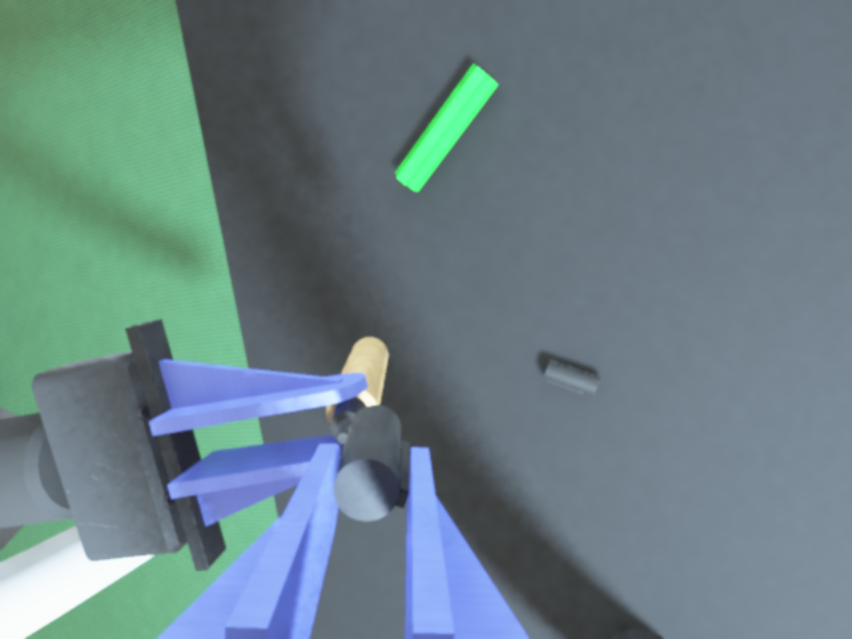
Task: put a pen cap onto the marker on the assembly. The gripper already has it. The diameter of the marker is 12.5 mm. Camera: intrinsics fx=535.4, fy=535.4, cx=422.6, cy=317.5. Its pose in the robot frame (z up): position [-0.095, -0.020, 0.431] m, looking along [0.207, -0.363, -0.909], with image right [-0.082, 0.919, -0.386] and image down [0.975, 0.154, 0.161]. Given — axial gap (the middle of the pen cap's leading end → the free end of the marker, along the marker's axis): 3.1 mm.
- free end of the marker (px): (343, 438)
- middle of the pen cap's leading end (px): (375, 428)
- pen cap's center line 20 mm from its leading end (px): (371, 455)
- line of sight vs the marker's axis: 24 degrees
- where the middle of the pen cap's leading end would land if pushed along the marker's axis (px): (376, 425)
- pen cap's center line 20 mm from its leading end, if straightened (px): (371, 455)
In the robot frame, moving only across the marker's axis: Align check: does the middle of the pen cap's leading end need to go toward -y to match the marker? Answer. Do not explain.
yes
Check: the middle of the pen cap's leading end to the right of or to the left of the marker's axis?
right
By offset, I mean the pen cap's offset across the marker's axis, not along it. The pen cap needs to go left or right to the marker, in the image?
Left
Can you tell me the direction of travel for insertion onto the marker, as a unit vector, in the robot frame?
[0.04, -0.40, -0.91]
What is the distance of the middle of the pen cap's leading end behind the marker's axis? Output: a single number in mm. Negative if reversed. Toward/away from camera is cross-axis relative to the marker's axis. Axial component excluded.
-7.0
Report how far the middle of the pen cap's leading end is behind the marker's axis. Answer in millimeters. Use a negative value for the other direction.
-7.0
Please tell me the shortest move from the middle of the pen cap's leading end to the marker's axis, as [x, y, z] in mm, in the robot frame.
[5.3, -9.4, 4.4]
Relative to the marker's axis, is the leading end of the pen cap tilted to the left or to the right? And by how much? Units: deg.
1 degree left
